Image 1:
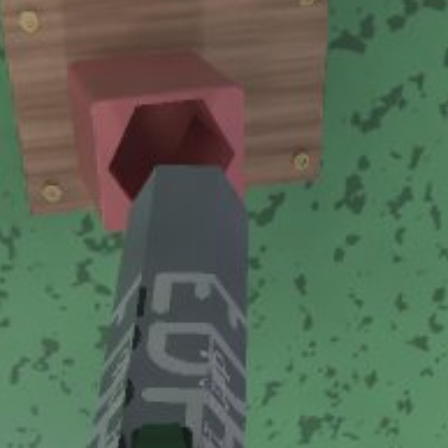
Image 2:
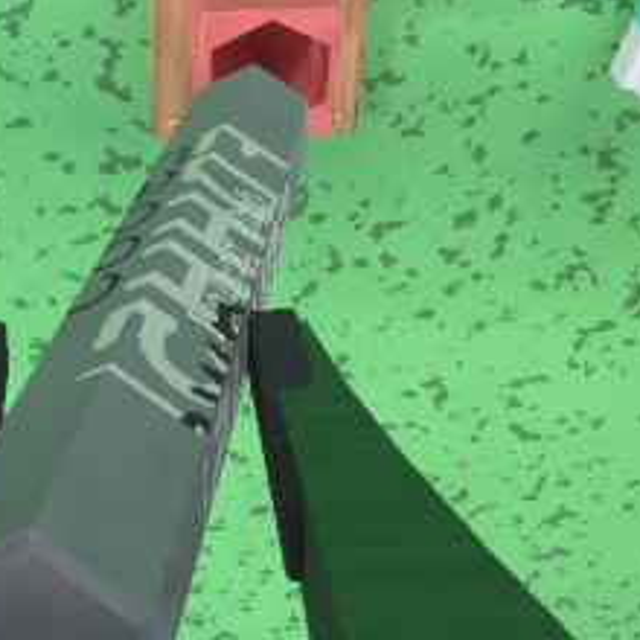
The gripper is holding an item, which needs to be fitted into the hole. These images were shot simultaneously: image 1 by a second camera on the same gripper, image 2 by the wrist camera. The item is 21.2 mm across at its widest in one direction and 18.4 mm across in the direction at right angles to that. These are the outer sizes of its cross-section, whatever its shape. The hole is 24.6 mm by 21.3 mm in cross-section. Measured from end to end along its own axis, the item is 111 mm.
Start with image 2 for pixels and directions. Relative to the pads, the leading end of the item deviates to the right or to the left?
Right
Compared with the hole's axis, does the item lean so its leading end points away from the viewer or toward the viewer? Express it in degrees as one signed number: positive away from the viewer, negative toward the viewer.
+21
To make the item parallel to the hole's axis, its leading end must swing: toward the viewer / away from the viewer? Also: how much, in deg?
21 degrees toward
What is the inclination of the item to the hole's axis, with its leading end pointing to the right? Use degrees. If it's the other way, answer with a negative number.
+12
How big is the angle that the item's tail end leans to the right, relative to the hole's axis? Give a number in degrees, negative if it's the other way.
-12
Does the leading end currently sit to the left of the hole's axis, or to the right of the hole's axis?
Left
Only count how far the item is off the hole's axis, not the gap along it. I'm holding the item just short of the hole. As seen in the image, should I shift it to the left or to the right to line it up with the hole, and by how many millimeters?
To the right, 4.4 mm
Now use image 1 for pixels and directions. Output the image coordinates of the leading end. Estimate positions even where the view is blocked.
(188, 207)
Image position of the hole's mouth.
(172, 161)
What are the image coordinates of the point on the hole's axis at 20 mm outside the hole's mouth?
(199, 195)
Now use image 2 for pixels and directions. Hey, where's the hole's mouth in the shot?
(269, 76)
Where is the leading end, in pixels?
(253, 121)
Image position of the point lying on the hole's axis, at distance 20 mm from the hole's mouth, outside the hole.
(286, 149)
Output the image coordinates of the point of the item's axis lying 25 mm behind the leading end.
(227, 181)
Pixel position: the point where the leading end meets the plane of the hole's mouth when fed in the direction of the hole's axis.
(244, 76)
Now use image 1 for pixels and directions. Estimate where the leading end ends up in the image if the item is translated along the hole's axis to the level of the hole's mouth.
(172, 185)
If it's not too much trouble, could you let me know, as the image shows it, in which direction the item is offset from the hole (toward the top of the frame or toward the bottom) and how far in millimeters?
Toward the bottom of the frame, 4.6 mm
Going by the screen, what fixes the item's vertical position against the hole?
Bring it higher
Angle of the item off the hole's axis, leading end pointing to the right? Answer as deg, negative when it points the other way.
+16
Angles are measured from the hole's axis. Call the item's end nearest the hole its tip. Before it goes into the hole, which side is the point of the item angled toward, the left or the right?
It's angled toward the right.
